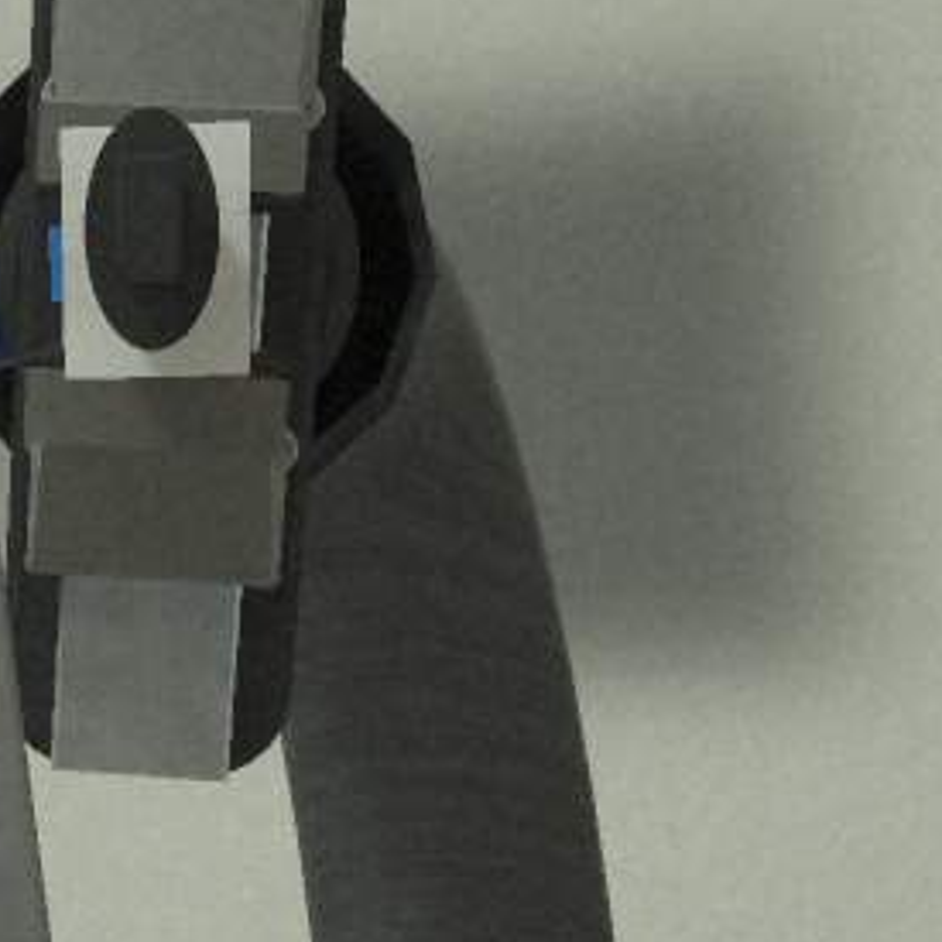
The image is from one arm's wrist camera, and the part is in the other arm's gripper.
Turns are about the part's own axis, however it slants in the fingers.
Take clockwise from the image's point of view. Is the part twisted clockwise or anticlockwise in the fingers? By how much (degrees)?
4° anticlockwise

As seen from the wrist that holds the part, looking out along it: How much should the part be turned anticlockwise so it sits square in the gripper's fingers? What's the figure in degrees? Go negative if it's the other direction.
+4

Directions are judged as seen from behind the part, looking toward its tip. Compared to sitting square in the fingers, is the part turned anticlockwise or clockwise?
Clockwise
